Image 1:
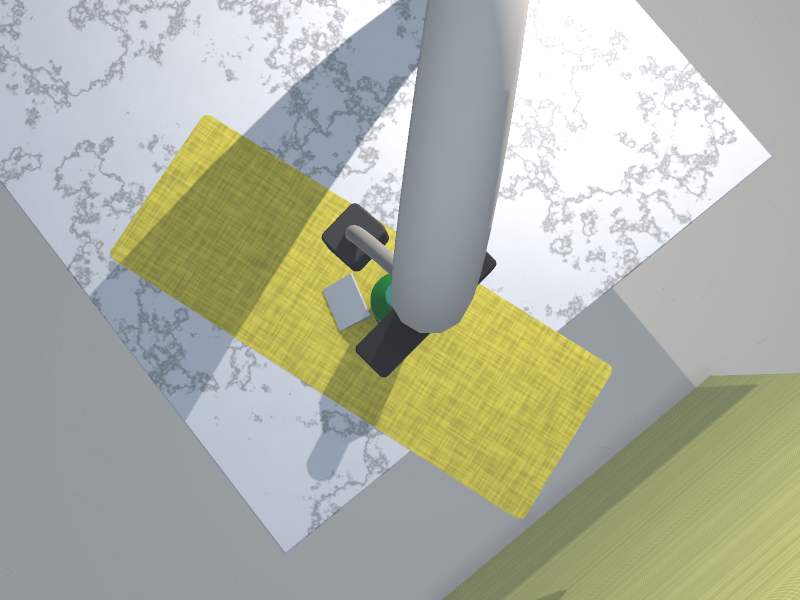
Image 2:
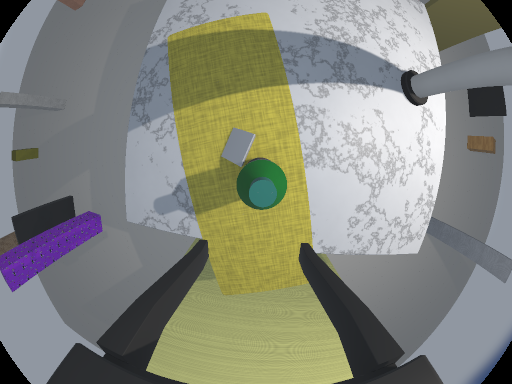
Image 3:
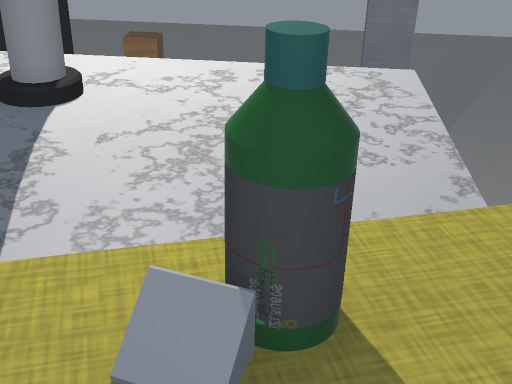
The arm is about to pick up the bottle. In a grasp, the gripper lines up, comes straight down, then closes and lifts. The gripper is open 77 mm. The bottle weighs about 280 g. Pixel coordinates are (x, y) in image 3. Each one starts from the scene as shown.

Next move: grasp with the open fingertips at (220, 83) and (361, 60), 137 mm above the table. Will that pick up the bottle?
Yes

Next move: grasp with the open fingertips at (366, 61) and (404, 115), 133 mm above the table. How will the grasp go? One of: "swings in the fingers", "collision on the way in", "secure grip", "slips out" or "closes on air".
closes on air

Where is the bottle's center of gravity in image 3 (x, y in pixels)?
(287, 211)
